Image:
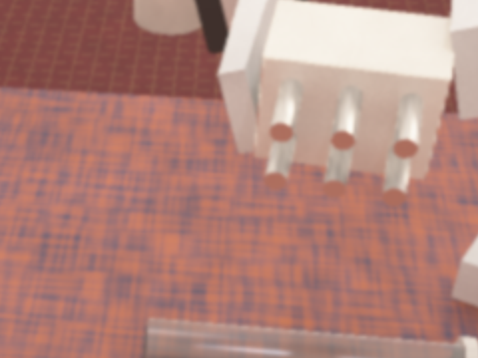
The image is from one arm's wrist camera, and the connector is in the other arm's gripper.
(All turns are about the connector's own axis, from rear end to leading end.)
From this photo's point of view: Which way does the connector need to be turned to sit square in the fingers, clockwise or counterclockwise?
counterclockwise
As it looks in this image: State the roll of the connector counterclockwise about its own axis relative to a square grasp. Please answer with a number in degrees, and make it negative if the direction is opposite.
-18
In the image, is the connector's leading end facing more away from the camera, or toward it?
toward
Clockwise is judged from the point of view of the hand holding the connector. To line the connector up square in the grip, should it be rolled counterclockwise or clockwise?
clockwise
